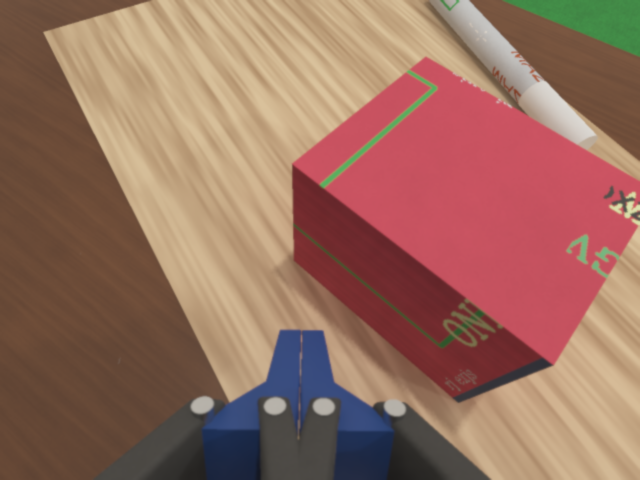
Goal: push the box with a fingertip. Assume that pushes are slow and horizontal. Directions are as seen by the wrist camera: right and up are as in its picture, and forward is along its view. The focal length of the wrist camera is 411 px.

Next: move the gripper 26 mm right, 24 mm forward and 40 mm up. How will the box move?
It slides, and turns clockwise by about 10° (seen from above).

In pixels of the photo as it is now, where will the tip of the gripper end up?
[378, 224]
